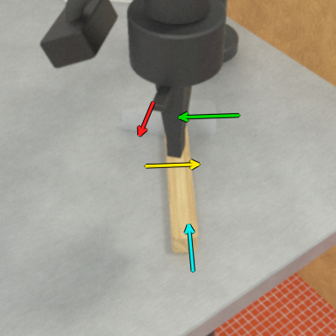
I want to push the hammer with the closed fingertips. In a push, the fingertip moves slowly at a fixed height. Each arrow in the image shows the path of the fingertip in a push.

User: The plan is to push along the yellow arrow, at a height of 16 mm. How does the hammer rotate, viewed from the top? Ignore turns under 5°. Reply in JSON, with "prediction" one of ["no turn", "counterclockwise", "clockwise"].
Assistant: {"prediction": "counterclockwise"}

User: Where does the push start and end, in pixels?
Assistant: From [146, 166] to [198, 164]
